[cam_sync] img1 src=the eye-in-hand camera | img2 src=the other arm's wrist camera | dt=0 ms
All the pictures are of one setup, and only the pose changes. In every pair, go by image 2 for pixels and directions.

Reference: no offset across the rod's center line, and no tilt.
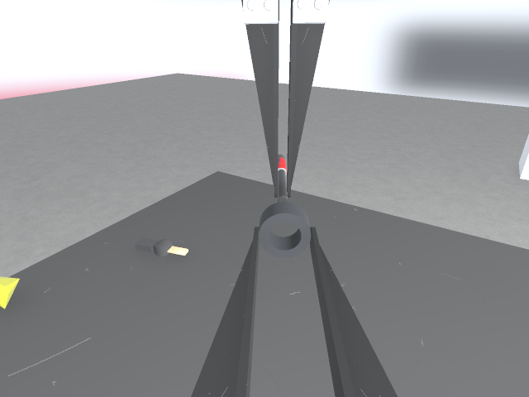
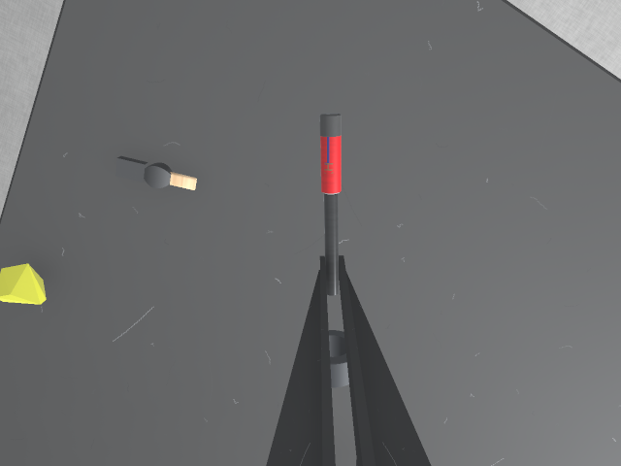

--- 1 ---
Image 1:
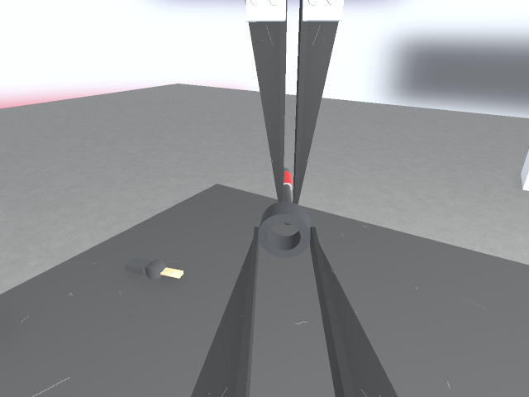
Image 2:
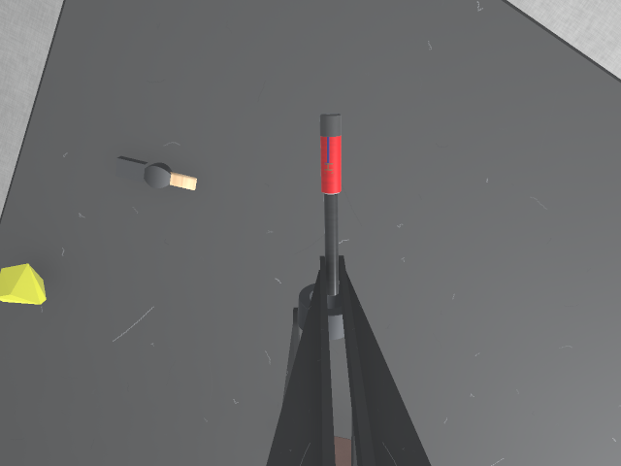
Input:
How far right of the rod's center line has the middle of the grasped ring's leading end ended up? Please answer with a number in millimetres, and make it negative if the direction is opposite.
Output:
-2
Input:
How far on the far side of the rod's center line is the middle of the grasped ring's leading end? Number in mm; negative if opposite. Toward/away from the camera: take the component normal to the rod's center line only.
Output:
0
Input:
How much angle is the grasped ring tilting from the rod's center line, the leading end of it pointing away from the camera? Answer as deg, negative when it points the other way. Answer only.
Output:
-4.0
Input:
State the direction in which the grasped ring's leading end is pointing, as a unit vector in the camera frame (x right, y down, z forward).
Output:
[0.06, -0.90, -0.42]

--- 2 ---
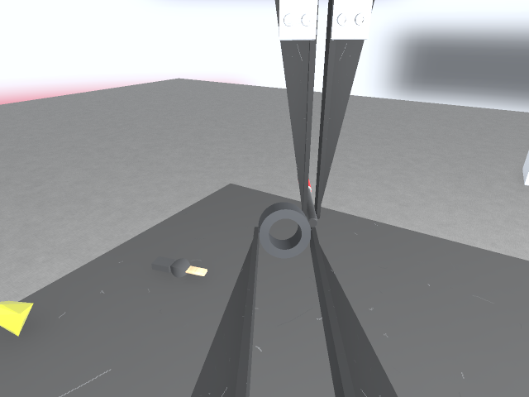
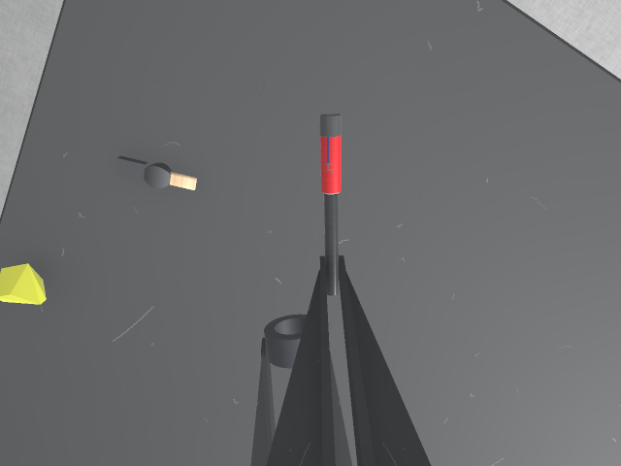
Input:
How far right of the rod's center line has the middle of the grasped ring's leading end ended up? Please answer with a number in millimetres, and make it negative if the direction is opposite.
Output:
-18
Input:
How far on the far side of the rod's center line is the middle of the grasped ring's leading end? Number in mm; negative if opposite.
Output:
-5
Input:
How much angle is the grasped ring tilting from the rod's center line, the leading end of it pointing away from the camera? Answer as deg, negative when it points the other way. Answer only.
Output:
8.9
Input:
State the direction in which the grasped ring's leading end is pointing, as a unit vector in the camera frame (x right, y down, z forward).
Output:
[-0.10, -0.97, -0.21]
